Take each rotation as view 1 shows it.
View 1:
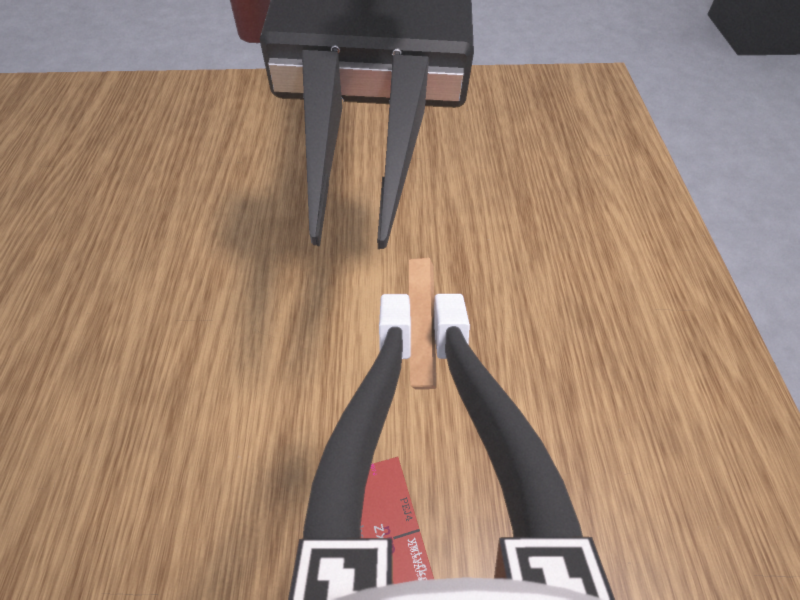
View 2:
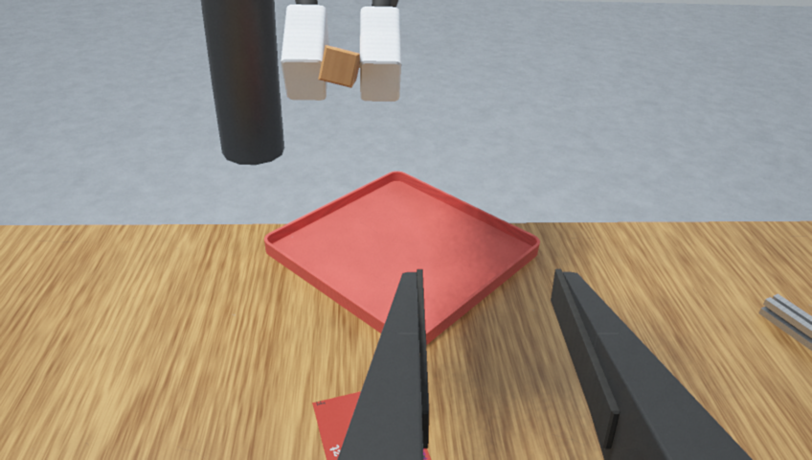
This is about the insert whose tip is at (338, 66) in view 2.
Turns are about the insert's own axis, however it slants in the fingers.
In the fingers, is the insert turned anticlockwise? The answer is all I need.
Yes
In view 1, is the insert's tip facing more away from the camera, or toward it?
Away
